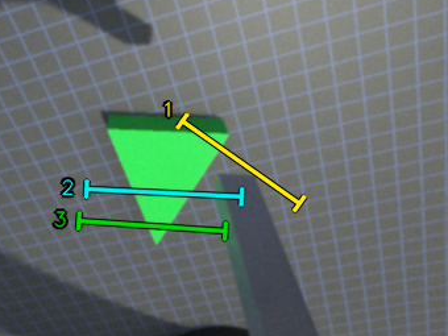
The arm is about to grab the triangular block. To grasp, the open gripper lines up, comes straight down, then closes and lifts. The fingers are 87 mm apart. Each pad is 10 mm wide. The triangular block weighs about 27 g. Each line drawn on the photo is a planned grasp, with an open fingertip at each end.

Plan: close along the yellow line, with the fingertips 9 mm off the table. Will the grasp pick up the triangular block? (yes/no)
no
